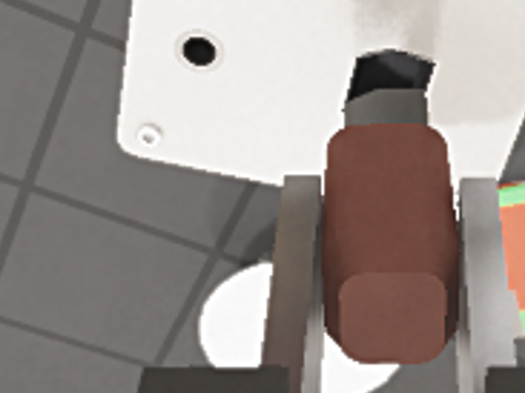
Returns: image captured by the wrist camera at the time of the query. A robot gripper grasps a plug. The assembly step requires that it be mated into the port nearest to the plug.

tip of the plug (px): (385, 132)
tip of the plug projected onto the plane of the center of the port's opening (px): (386, 94)
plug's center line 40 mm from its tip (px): (391, 282)

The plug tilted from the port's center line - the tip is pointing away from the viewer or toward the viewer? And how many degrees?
away, 5°

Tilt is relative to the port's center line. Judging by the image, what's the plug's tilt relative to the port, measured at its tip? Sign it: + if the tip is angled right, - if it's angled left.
-2°

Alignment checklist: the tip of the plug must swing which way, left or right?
right

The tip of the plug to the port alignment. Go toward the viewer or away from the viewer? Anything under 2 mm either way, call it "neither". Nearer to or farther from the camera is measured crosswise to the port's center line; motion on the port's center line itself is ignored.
neither
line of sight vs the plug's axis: 31°
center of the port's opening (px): (386, 93)
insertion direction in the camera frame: [-0.03, -0.66, 0.75]
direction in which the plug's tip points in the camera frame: [-0.06, -0.60, 0.80]

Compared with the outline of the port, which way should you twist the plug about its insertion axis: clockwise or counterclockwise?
Twist it clockwise.

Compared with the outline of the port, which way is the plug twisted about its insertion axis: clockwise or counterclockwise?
It's twisted counterclockwise.
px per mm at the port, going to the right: 5.8
